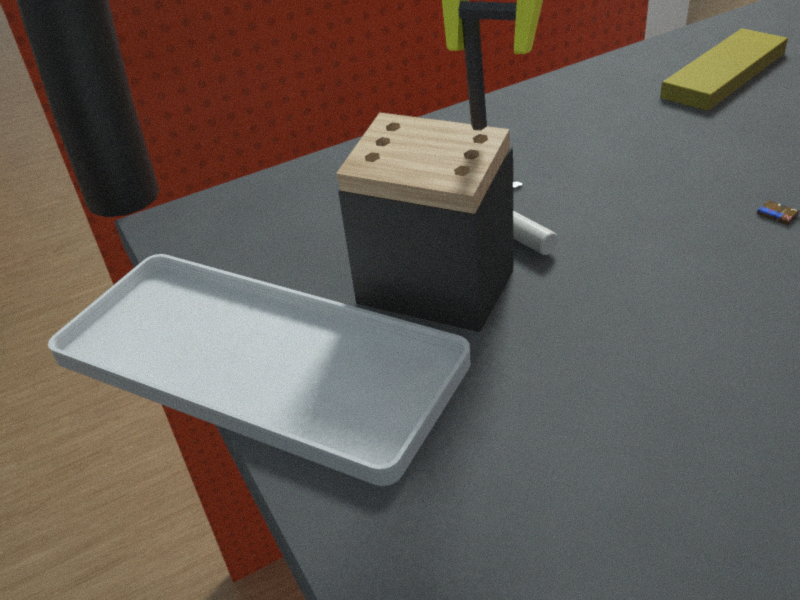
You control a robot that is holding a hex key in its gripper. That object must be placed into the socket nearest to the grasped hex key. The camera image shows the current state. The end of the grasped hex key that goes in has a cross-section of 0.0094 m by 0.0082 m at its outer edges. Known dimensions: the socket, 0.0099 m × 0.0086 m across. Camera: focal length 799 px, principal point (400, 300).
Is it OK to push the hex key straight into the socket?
Not yet. Turn the hex key 5 degrees clockwise, as seen from its tail end. Then slide it straight in.
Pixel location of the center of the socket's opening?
(480, 138)
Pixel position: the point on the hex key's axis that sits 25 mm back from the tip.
(476, 88)
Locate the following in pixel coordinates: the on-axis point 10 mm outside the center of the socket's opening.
(479, 124)
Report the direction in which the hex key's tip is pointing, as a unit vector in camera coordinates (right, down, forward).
[0.14, 0.68, 0.72]
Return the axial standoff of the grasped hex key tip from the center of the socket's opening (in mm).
8.4
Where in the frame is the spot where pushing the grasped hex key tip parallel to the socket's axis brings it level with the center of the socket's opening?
(480, 139)
